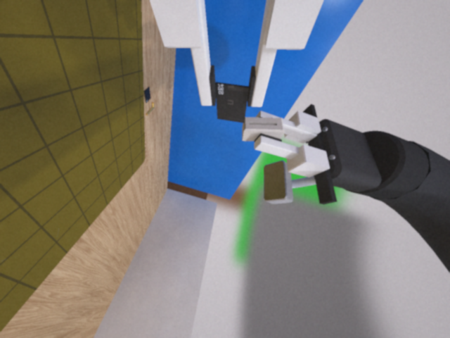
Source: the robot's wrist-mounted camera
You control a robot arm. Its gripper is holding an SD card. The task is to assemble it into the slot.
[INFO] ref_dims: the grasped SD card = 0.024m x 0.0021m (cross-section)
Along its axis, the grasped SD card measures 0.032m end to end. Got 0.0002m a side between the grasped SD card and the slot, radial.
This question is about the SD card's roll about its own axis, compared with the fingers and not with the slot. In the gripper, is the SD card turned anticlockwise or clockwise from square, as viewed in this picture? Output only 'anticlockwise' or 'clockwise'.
clockwise
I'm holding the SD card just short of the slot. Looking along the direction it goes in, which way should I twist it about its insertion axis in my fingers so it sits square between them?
Counterclockwise
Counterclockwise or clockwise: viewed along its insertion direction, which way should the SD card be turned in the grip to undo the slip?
It should be turned counterclockwise in the grip.
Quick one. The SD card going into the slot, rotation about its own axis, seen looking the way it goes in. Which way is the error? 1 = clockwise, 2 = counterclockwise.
1
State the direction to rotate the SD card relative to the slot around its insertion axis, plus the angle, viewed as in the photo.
counterclockwise, 10°
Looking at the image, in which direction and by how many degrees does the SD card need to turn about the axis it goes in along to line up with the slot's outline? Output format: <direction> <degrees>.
counterclockwise 10
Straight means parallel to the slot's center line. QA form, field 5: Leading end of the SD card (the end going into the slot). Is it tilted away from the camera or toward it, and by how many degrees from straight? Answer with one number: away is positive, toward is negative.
-4°
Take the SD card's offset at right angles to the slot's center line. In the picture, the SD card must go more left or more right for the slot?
More right
